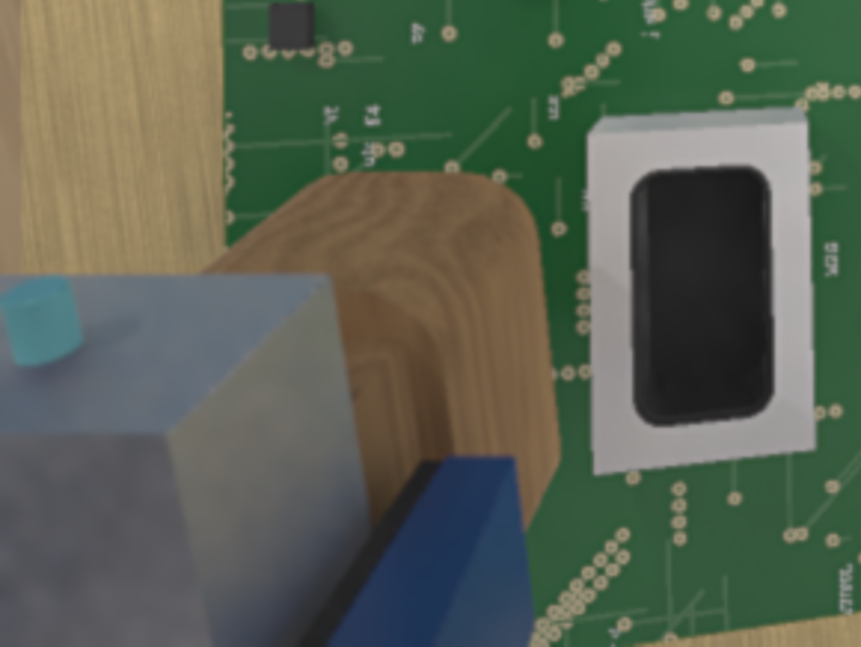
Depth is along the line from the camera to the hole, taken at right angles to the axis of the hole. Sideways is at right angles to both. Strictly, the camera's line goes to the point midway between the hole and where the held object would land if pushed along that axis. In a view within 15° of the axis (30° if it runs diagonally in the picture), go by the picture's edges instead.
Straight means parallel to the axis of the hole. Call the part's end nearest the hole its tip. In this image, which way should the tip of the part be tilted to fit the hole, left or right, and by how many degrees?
Left, 3.3 degrees

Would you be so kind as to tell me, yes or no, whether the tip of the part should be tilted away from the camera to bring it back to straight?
Yes

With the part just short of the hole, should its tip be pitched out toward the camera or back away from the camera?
Back away from the camera

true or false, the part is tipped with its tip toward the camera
true

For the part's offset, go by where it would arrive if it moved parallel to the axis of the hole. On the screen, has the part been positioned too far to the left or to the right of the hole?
It has been positioned too far to the left.

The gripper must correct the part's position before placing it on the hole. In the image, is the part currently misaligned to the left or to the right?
To the left
